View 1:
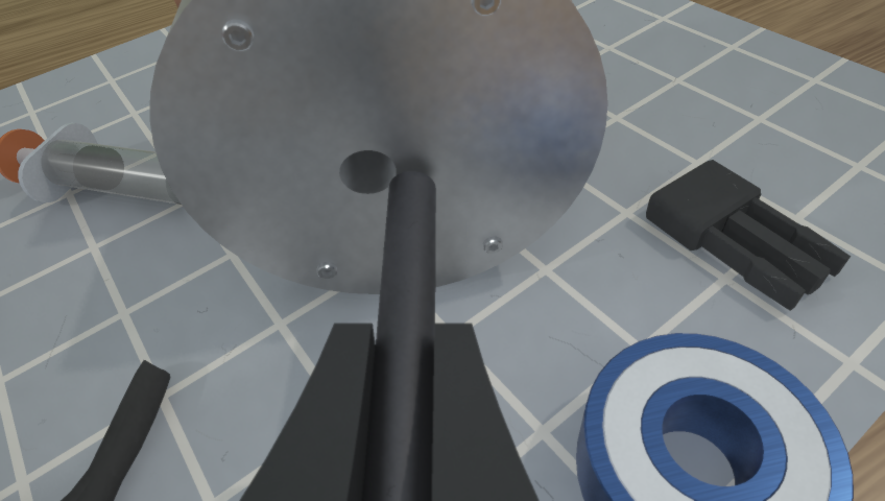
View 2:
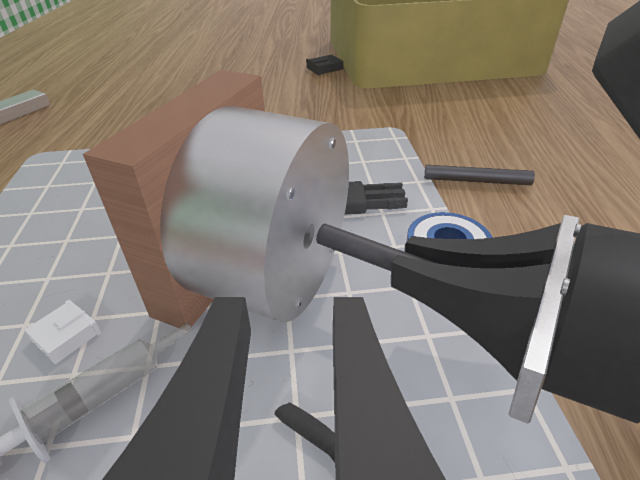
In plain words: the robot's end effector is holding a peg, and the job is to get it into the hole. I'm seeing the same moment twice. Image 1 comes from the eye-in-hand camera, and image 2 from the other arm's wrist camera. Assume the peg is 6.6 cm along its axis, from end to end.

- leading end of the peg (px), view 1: (412, 188)
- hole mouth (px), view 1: (368, 172)
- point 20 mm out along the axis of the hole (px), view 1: (372, 247)
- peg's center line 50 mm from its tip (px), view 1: (401, 430)
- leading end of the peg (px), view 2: (321, 233)
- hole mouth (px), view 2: (309, 236)
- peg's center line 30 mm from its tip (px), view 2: (385, 256)
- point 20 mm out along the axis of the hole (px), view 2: (354, 248)
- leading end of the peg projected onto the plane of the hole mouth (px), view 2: (317, 232)
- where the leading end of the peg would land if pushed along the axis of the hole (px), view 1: (411, 181)
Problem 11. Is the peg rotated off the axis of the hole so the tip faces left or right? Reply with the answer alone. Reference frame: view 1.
right
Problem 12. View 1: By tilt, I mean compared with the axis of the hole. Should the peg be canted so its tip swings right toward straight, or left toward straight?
Left
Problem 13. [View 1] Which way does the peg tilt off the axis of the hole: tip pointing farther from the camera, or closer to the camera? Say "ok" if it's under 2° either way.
ok
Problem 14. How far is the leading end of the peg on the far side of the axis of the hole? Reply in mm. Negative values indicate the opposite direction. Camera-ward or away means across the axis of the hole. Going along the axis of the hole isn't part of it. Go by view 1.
3.3
